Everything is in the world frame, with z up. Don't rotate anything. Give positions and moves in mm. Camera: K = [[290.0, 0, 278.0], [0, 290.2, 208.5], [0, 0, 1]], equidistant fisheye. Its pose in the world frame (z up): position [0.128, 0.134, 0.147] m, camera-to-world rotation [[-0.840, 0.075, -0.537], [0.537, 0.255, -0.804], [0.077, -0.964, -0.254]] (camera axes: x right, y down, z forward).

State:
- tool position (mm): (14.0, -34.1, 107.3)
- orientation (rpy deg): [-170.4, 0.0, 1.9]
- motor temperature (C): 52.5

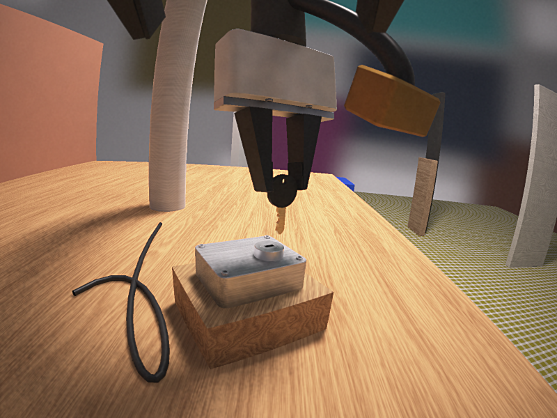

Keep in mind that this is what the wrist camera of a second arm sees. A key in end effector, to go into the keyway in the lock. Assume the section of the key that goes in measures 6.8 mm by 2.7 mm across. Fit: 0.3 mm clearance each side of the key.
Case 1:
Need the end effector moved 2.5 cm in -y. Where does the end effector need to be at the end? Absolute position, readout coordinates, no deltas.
(14.0, -59.1, 107.3)

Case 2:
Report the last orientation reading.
[-170.4, 0.0, 1.9]
